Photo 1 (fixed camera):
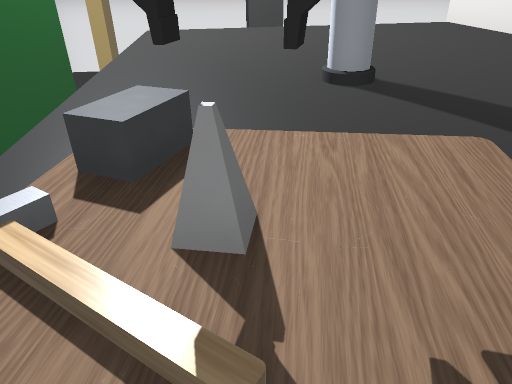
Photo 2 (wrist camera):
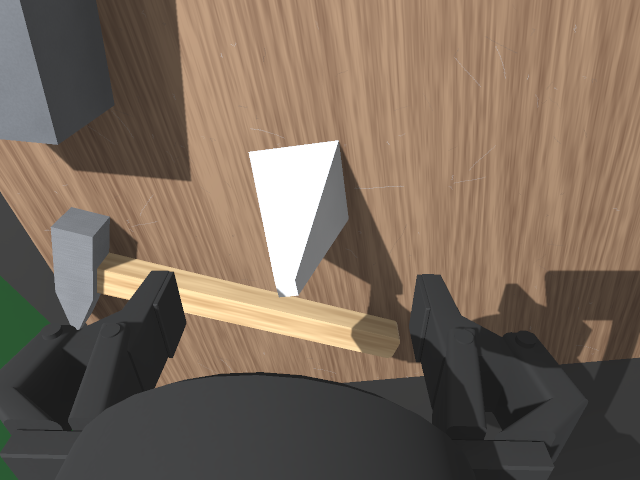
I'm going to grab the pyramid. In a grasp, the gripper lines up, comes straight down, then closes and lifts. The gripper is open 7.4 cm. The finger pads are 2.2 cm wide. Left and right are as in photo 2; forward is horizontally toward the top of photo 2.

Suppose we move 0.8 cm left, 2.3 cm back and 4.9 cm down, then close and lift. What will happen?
It's held firmly, and lifts cleanly.

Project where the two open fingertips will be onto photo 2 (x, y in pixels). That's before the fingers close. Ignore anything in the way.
(203, 261) and (370, 263)

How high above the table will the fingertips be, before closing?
7.3 cm
